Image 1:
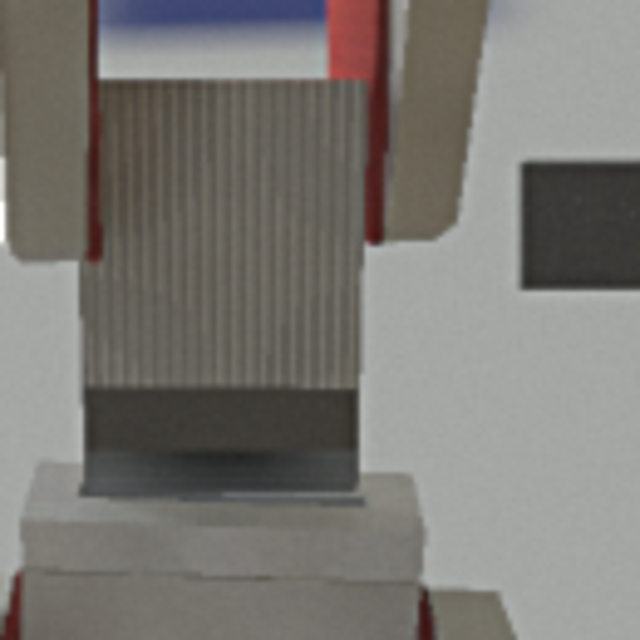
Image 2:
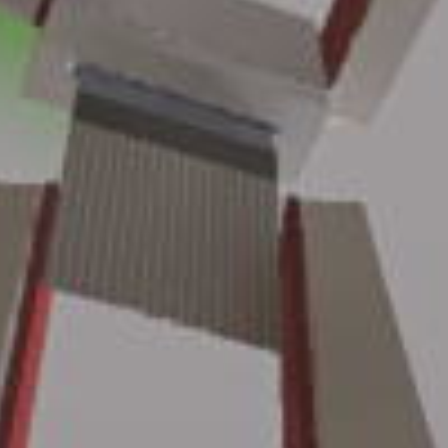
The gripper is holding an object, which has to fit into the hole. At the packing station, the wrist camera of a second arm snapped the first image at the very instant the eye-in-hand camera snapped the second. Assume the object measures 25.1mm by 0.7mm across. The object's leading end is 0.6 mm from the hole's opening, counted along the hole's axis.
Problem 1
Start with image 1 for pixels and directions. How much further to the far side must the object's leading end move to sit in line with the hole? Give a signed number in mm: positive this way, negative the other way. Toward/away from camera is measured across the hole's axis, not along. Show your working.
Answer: Image 1: leading end at [221, 490], hole at [224, 495]
Image 2: leading end at [178, 104], hole at [175, 102]
Let g be the gap along the axis, d the offset away from image 1's camera, and s the offset to the right in image 1
s ≈ -0.3 mm
In image 1 it looks 0.5 mm out along the axis: 0.88 g + 0.47 d = 0.5
In image 2 it looks 0.2 mm out along the axis: 0.45 g + 0.85 d - 0.26 s = 0.2
Solving: g = 0.7 mm, d = -0.2 mm
Final answer: 0.2
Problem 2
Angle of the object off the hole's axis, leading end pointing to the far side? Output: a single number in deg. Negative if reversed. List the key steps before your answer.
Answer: If it were straight, the object would be seen about 62° from end-on
It's seen about 69° from end-on
Its rear end leans 69 - 62 = 7° to the far side, so its leading end points to the near side
Final answer: -7
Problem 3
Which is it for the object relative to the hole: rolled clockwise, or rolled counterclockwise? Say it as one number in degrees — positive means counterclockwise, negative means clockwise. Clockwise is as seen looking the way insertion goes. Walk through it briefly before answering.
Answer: Across its leading end, its midline runs from [89, 490] to [353, 490]
Matched to the hole, that would run from [89, 490] to [353, 490]
So it's rolled about 0°
Final answer: 0
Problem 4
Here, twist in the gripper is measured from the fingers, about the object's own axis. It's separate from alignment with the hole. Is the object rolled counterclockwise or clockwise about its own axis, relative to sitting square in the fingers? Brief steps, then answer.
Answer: Across its leading end, its midline runs from [89, 490] to [353, 490]
Square in the fingers, that would run from [91, 504] to [345, 477]
So it's rolled about 17° clockwise
Final answer: clockwise
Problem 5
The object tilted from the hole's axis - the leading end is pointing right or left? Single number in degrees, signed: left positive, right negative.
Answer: -2
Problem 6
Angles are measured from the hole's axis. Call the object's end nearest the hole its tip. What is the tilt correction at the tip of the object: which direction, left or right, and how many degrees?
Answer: Left, 2°
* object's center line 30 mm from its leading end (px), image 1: [220, 166]
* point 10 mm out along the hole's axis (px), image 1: [228, 396]
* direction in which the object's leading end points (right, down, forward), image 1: [0.00, 0.96, 0.27]
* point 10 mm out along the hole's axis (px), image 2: [173, 141]
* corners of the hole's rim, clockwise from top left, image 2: [75, 60], [279, 129], [273, 142], [69, 74]
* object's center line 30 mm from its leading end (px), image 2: [169, 269]
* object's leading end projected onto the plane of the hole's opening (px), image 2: [178, 101]
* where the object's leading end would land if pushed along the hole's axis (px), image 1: [221, 496]
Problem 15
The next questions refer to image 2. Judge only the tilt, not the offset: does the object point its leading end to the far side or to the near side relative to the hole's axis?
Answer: near side
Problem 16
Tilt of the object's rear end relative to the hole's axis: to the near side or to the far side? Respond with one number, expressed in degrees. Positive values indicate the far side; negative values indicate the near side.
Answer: 7
